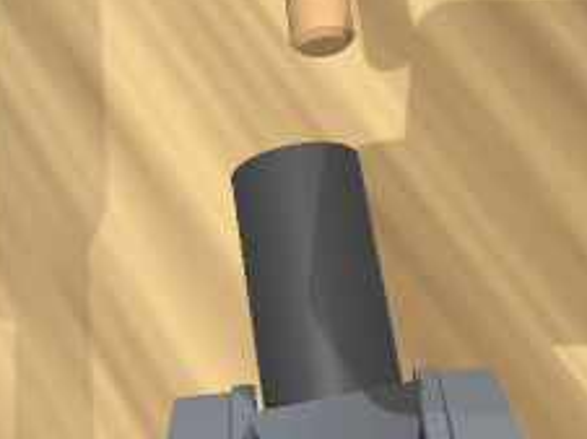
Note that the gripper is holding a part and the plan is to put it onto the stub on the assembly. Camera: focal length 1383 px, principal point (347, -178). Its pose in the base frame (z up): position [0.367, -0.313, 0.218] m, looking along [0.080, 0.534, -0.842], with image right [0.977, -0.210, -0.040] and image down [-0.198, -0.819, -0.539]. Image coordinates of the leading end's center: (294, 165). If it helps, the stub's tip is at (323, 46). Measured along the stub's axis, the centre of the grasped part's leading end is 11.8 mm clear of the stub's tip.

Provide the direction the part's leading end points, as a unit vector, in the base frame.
[0.03, 1.00, 0.02]
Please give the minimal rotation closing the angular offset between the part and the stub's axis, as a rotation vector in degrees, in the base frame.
[-1, 0, -3]
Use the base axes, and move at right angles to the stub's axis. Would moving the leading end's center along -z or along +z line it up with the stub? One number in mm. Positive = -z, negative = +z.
-1.5
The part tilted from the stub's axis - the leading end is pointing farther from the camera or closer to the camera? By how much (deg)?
1.1° closer
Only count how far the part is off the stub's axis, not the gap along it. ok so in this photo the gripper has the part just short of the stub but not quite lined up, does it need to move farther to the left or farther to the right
farther to the right
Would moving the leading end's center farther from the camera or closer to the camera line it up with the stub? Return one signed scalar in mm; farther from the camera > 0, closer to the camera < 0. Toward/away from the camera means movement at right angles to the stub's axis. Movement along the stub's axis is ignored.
-1.5
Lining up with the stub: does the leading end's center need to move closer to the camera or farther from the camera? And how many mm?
1.5 mm closer
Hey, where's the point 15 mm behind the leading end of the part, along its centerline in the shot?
(320, 314)
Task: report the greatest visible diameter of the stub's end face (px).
49
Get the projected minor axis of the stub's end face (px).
20
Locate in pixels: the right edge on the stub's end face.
(348, 43)
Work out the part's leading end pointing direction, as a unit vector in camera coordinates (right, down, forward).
[-0.18, -0.84, 0.52]
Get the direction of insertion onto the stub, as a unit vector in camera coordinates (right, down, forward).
[-0.13, -0.83, 0.54]
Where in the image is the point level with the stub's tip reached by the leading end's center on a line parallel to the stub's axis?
(282, 58)
